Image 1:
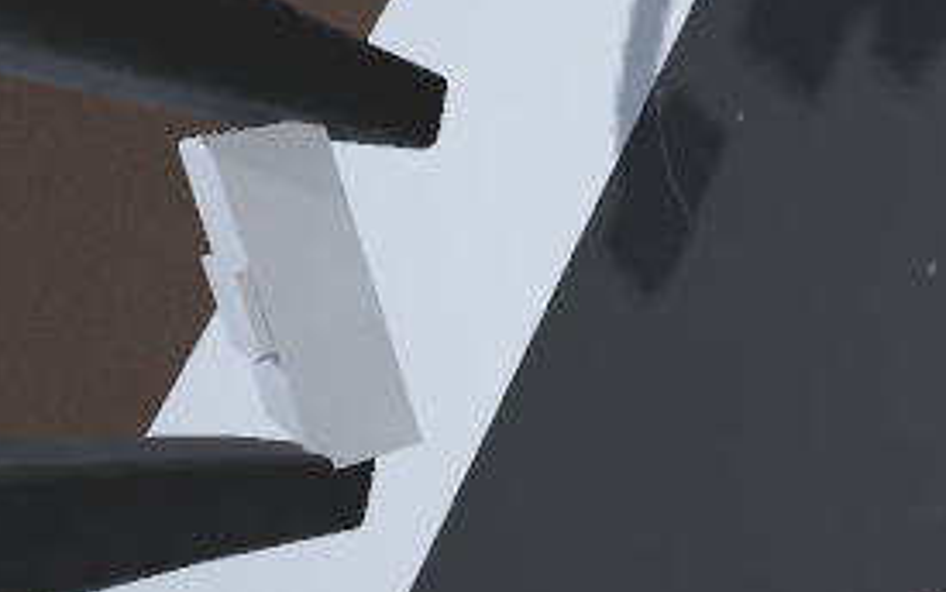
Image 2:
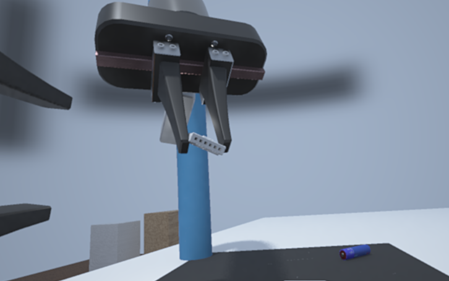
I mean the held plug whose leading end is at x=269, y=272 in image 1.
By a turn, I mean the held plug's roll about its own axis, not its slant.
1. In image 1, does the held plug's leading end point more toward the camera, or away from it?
away
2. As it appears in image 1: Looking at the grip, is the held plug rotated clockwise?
no
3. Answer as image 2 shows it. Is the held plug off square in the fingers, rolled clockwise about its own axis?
yes
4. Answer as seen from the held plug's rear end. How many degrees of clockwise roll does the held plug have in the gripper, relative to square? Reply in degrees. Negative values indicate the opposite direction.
-24
